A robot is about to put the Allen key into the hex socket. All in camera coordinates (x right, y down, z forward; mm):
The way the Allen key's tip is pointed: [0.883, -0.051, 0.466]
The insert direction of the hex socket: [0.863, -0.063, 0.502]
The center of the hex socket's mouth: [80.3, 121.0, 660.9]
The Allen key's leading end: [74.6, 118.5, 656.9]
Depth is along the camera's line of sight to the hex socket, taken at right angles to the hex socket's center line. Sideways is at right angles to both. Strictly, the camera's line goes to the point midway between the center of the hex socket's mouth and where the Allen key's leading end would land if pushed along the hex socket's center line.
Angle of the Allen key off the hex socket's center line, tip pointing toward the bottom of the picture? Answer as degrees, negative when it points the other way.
1

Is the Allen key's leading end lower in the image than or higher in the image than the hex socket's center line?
Higher

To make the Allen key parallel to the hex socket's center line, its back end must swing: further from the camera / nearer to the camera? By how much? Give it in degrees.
2° nearer

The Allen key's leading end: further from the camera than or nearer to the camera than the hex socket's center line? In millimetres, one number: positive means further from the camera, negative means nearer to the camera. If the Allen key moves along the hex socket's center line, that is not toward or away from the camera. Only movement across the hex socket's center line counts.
-1
